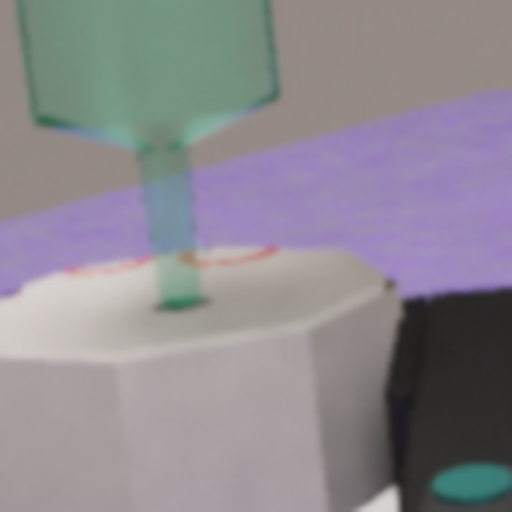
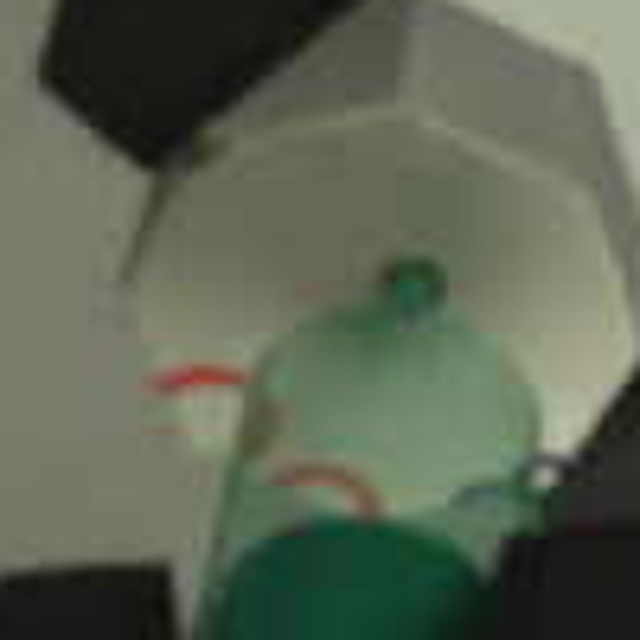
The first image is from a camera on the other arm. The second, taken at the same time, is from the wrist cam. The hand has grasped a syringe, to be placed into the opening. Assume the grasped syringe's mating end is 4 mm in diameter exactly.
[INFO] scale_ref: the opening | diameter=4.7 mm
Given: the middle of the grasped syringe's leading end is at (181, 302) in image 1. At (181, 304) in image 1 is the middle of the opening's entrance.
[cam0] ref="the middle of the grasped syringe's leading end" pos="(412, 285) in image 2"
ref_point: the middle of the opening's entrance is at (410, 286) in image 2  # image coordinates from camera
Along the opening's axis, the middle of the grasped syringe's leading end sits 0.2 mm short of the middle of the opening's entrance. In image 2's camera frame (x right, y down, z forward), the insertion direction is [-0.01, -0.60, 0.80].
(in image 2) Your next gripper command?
It's lined up and straight, so guide it straight in.
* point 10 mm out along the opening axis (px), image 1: (165, 177)
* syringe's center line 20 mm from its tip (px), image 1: (150, 45)
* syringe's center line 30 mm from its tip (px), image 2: (368, 581)
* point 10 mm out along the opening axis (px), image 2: (397, 376)
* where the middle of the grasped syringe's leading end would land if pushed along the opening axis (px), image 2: (412, 284)
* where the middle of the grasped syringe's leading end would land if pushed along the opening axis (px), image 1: (181, 304)
